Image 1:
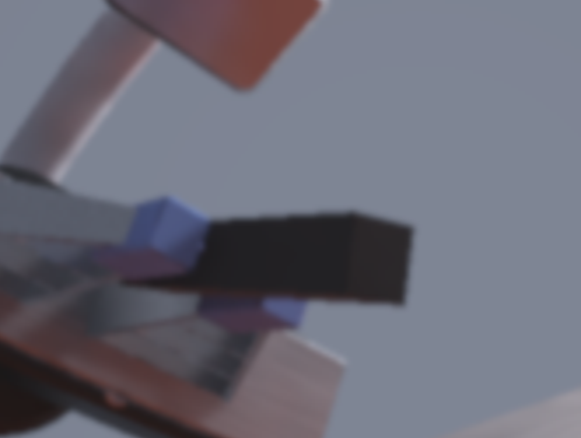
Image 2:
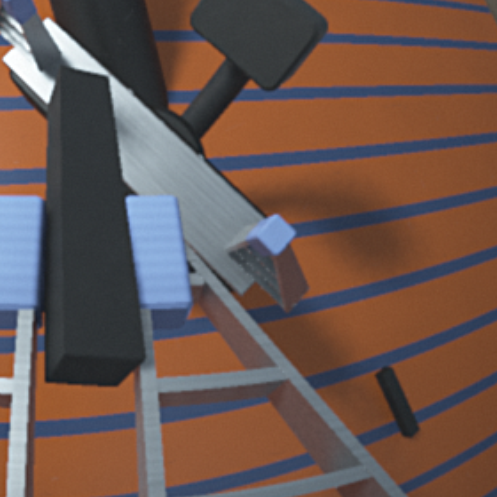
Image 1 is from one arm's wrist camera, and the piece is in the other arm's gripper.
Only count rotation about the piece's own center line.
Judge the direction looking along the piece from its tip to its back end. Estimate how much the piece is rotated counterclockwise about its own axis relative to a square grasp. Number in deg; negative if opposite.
17
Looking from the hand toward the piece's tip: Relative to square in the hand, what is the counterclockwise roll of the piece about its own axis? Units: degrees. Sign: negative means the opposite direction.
-17
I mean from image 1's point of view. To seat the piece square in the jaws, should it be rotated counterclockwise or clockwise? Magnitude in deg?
clockwise, 17°
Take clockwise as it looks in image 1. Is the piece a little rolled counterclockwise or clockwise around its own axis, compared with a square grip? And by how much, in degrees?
counterclockwise, 17°
